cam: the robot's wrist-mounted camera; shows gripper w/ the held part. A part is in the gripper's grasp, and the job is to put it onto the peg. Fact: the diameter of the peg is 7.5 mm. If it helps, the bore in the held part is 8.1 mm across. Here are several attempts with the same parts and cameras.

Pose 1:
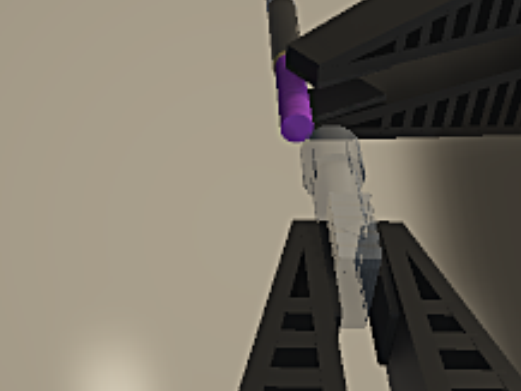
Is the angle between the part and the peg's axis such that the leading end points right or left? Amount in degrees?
1° right
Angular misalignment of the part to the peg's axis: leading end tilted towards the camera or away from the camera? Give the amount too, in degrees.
4° towards
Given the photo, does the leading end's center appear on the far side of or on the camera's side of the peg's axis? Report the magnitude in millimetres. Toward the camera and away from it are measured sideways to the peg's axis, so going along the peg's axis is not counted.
3.7 mm to the far side
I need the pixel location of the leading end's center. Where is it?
(329, 149)
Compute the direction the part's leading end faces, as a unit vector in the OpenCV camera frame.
[-0.02, -0.68, 0.73]
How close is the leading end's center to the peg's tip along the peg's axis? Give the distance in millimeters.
5.0 mm

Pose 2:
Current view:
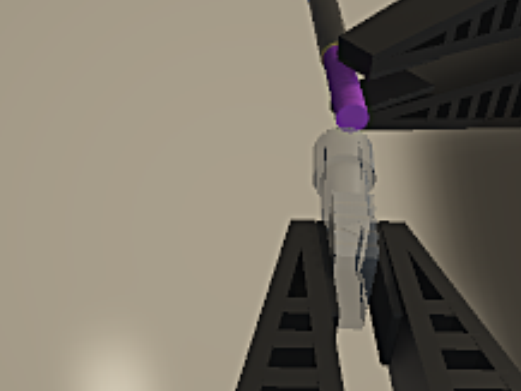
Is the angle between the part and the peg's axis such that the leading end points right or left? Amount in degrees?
5° right
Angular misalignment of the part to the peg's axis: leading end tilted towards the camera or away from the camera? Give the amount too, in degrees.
2° towards
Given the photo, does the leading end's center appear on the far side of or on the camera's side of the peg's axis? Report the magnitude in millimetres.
2.6 mm to the far side
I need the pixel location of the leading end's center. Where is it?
(342, 151)
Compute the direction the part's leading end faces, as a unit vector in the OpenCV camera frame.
[0.06, -0.67, 0.74]
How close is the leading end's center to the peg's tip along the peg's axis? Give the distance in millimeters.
8.1 mm

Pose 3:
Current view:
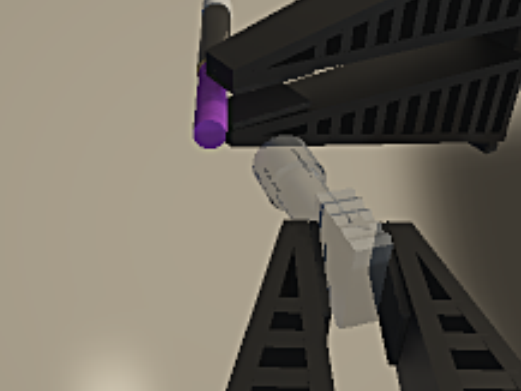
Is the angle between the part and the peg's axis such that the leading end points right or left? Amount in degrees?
18° left
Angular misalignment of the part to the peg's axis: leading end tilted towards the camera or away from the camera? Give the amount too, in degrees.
1° towards
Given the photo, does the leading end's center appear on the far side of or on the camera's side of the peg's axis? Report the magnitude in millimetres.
4.4 mm to the far side
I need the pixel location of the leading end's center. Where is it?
(280, 160)
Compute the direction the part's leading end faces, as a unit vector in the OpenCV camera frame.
[-0.33, -0.59, 0.74]
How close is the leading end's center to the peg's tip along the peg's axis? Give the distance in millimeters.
4.4 mm

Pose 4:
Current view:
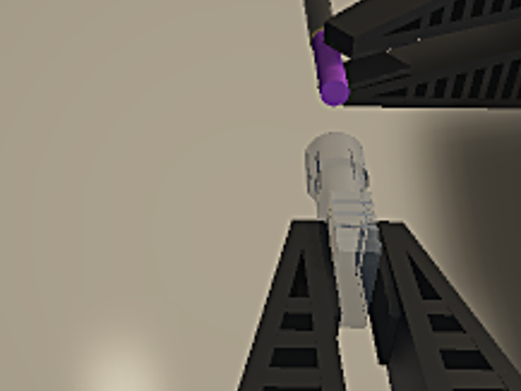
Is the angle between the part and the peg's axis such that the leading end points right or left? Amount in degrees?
1° right
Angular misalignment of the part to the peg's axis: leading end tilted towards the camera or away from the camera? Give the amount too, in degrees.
0°
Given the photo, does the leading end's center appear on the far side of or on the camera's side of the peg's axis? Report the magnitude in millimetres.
0.8 mm to the camera's side
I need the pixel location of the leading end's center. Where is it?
(334, 156)
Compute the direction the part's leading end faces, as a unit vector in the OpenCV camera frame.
[0.01, -0.63, 0.78]
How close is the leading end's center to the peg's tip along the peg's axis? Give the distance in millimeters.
29.9 mm
